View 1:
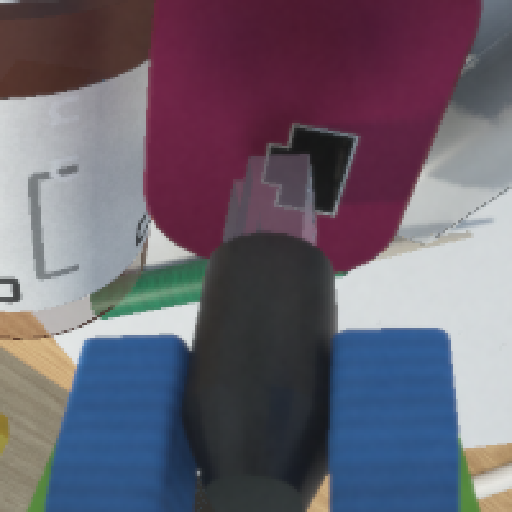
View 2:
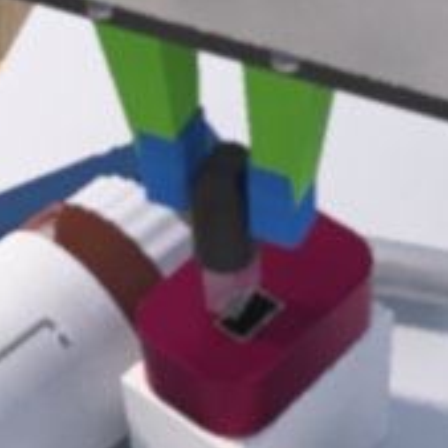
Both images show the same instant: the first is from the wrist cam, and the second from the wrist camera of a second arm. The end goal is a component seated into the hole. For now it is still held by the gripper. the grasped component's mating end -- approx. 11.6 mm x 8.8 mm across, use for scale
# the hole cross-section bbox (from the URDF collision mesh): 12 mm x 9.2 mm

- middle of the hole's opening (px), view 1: (314, 172)
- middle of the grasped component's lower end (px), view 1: (284, 194)
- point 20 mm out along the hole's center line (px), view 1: (306, 297)
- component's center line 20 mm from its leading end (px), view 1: (270, 330)
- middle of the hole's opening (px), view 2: (248, 314)
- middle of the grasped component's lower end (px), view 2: (234, 295)
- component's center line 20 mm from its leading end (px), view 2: (229, 226)
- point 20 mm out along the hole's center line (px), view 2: (245, 247)
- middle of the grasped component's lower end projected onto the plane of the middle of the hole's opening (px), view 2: (235, 308)
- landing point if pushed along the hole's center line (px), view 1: (287, 171)

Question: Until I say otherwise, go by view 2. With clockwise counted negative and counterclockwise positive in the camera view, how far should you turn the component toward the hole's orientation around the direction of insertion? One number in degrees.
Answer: -16°

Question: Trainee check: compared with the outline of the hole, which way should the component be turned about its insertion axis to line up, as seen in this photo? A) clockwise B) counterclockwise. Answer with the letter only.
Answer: A

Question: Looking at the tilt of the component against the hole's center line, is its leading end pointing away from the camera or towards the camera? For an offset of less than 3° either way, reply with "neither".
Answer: neither

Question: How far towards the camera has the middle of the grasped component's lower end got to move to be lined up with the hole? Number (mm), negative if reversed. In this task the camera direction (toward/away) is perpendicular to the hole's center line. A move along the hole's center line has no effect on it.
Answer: +1.7

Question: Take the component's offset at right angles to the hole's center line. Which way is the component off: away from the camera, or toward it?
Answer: away

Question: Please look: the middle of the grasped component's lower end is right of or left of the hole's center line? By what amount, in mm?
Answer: 2.8 mm left

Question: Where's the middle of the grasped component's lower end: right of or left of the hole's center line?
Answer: left
